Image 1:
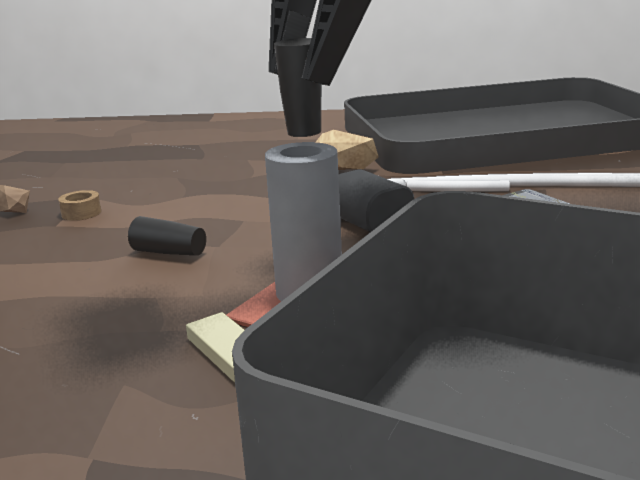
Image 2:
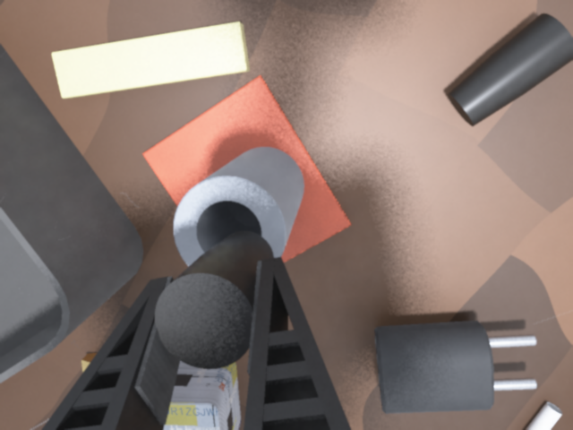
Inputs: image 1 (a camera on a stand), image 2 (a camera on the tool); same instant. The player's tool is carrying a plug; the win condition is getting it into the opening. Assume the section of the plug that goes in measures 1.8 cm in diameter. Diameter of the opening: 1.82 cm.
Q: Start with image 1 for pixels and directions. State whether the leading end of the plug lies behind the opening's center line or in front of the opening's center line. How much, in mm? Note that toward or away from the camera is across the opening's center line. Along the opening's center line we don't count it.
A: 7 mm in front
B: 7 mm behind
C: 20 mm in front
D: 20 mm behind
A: B
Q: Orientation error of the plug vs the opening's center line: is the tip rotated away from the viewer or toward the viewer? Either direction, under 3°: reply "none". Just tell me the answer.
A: none
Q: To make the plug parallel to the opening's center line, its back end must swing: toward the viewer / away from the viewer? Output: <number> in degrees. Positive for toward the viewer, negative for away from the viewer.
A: -1
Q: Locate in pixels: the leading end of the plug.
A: [304, 132]
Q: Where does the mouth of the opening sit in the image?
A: [301, 151]
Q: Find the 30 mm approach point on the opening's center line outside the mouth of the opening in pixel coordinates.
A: [296, 81]
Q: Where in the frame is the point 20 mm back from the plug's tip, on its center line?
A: [300, 86]
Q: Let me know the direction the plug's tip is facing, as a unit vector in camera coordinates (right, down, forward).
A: [0.07, 0.91, 0.40]
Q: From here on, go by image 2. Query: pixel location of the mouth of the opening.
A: [228, 233]
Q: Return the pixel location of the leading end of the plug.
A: [245, 258]
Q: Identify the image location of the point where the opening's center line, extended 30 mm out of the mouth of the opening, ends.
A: [198, 272]
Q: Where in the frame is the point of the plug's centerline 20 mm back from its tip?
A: [228, 285]
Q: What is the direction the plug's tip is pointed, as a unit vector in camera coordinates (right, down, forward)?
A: [0.12, -0.22, 0.97]
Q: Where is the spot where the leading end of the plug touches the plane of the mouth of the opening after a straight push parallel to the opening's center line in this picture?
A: [250, 250]
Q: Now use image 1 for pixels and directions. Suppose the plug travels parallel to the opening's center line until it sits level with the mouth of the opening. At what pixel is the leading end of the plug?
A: [305, 146]
